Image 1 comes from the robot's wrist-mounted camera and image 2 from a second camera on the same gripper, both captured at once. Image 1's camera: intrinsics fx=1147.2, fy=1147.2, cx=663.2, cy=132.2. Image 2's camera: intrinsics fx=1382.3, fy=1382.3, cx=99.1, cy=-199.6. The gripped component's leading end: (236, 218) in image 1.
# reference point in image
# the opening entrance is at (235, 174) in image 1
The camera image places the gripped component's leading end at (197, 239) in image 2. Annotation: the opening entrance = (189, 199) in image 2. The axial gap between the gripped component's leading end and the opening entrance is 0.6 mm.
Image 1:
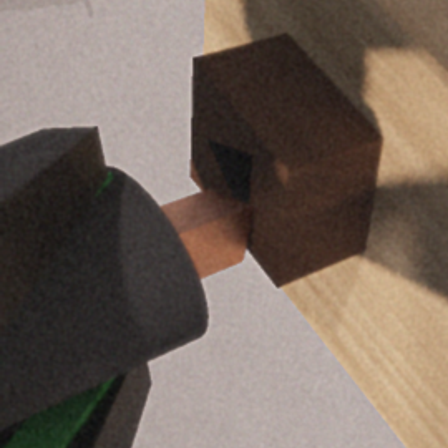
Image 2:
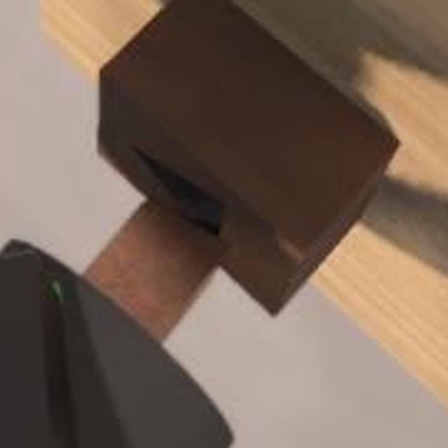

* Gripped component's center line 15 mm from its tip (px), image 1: (97, 271)
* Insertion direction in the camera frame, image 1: [0.70, -0.29, 0.66]
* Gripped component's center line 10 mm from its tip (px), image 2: (114, 342)
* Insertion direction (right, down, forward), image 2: [0.69, -0.60, 0.41]
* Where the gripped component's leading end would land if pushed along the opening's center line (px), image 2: (202, 234)
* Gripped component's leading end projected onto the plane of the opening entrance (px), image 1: (241, 216)
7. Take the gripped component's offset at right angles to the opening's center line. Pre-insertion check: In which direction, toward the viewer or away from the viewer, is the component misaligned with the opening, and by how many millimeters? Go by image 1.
Away from the viewer, 2.6 mm
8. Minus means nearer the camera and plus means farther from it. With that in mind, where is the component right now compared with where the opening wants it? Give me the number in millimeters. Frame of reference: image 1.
+2.6 mm
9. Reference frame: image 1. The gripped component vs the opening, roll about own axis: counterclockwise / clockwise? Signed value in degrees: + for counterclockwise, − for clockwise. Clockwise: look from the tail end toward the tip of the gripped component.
-3
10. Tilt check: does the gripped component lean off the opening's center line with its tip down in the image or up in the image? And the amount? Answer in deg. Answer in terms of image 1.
Up, 1°
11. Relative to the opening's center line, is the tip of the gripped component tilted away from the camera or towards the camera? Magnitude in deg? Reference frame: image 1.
Away, 5°
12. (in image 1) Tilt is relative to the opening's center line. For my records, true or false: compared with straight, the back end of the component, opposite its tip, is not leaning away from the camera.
True
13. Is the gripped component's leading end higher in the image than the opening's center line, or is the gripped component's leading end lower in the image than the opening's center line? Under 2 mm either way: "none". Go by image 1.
Lower
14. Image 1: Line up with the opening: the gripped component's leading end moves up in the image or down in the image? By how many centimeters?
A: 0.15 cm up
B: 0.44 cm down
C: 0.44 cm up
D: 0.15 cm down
C
